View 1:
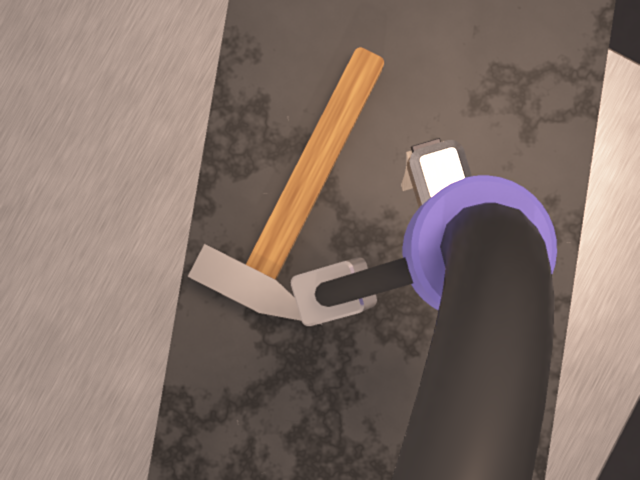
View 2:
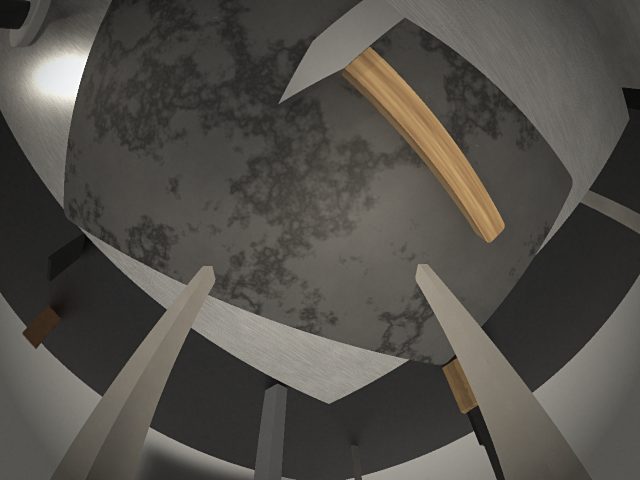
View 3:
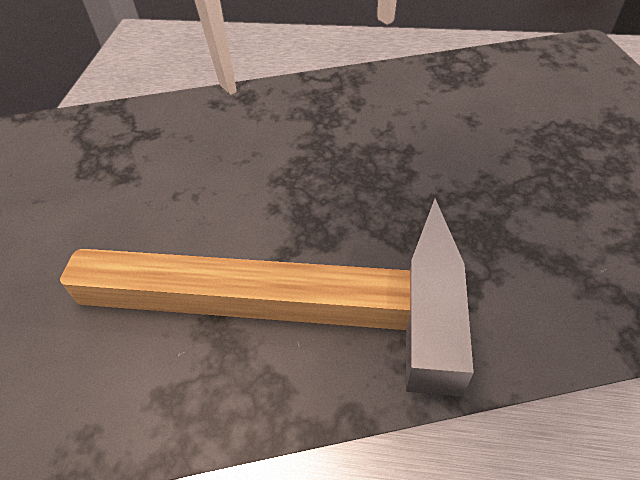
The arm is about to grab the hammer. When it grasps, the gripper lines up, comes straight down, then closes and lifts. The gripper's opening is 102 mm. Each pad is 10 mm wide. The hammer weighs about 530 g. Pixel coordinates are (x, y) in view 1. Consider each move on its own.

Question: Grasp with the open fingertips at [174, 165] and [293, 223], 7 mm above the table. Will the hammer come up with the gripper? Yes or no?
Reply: No

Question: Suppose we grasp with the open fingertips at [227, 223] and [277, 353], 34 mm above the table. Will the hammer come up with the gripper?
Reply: No
